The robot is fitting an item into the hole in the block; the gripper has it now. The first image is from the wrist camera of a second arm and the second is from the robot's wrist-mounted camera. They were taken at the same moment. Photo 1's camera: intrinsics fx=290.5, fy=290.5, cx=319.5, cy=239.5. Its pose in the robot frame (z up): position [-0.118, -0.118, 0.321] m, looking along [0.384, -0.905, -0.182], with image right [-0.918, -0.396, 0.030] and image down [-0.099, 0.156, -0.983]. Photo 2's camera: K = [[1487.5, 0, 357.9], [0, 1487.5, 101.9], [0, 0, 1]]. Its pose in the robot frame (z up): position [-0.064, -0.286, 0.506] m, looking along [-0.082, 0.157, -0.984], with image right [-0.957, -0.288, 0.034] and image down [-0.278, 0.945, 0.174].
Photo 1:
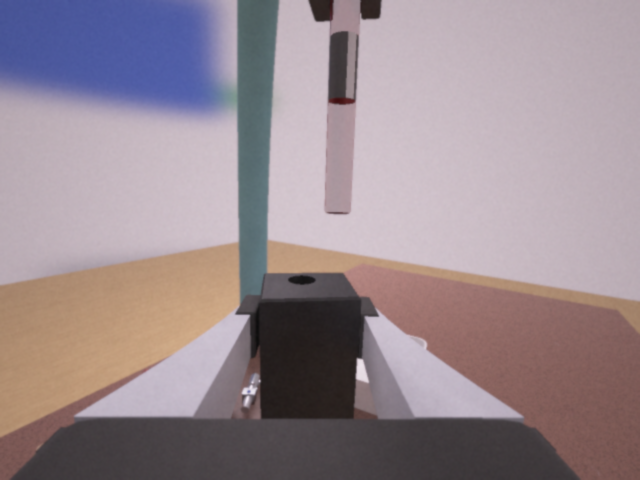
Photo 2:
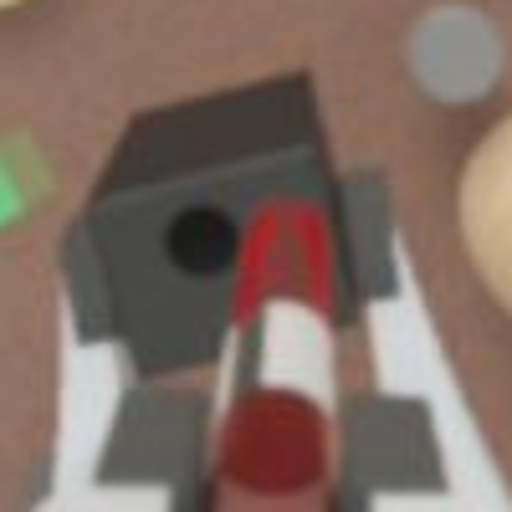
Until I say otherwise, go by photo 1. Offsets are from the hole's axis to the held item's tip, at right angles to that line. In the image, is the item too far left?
No

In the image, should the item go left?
Yes

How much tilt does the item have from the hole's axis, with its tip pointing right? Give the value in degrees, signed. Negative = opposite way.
0

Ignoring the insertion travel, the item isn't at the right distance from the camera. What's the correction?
Bring it closer to the camera.
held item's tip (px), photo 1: (337, 213)
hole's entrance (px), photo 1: (301, 279)
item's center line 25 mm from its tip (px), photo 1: (339, 151)
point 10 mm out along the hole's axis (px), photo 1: (302, 256)
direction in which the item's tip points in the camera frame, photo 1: [-0.03, 0.98, 0.20]
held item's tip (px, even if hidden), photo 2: (286, 236)
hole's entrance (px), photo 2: (202, 241)
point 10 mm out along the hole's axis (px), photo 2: (198, 260)
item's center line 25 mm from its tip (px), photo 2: (282, 296)
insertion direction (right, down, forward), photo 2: [-0.04, -0.19, 0.98]
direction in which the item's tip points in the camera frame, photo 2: [-0.03, -0.19, 0.98]
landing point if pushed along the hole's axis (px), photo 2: (287, 185)
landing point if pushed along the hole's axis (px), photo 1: (334, 275)
